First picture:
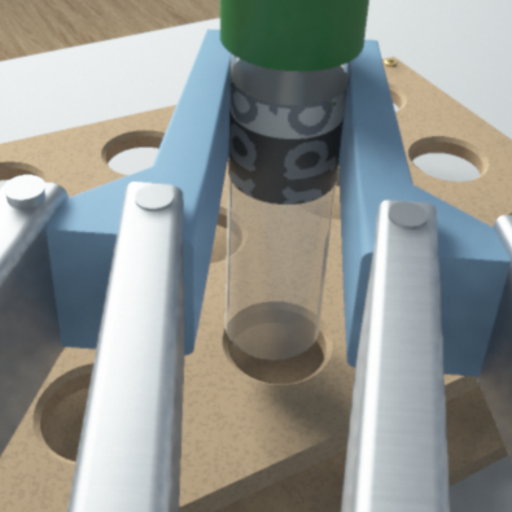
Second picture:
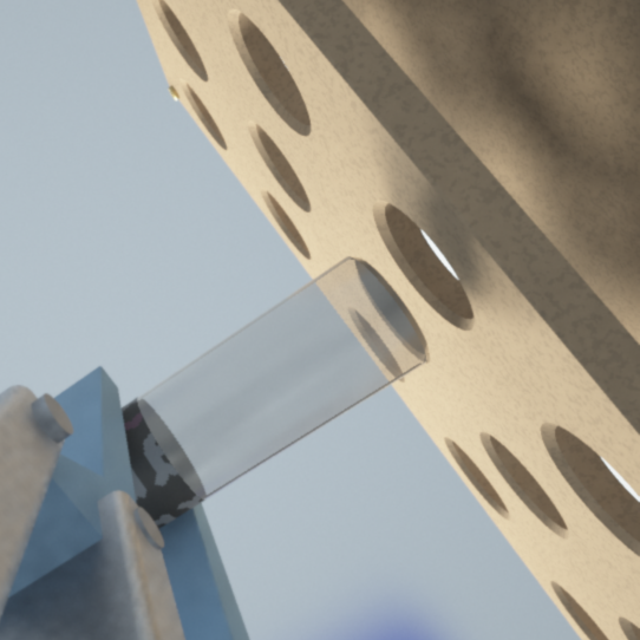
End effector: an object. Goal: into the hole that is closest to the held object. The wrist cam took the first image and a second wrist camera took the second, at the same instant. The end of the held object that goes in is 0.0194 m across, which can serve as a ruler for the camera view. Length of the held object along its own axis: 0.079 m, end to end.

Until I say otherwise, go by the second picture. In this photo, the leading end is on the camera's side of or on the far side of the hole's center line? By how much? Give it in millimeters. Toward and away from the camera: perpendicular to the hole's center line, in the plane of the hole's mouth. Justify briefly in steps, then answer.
The second picture: leading end at (390, 306), hole at (421, 265)
The first picture: leading end at (272, 326), hole at (277, 340)
Let g be the gap along the axis, d the offset away from the second picture's camera, and s the offset downward in the second picture
s ≈ 2.5 mm
In the second picture it looks 6.5 mm out along the axis: 0.97 g + 0.24 d = 6.5
In the first picture it looks 2.7 mm out along the axis: 0.68 g + 0.66 d - 0.32 s = 2.7
Solving: g = 7.2 mm, d = -2.1 mm
So: 2.1 mm to the camera's side
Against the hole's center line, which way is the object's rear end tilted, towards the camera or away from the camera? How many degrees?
0°
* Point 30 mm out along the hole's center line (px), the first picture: (285, 231)
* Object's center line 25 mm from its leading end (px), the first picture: (278, 232)
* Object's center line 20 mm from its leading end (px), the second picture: (274, 381)
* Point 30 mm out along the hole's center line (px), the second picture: (249, 377)
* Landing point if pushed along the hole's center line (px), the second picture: (434, 277)
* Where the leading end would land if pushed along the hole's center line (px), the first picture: (270, 351)
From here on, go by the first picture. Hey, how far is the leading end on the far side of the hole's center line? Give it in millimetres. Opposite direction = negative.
-3.0
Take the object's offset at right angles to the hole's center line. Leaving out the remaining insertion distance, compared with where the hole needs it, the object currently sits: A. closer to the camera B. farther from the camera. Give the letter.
A
